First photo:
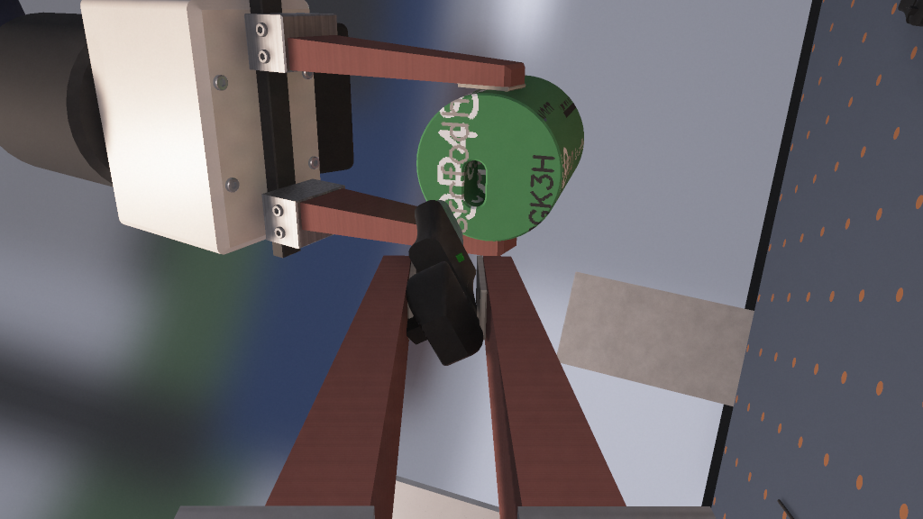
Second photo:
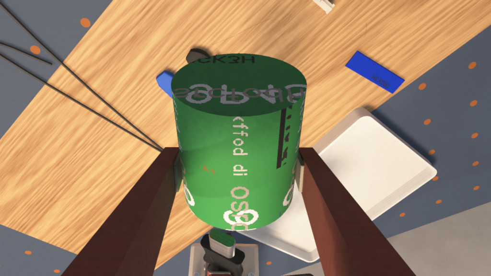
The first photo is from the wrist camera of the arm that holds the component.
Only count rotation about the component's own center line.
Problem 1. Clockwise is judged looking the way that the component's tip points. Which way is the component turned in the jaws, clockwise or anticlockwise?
Anticlockwise

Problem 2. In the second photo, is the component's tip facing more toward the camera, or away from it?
Toward

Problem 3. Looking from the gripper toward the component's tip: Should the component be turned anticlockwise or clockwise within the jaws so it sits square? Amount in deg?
27° clockwise
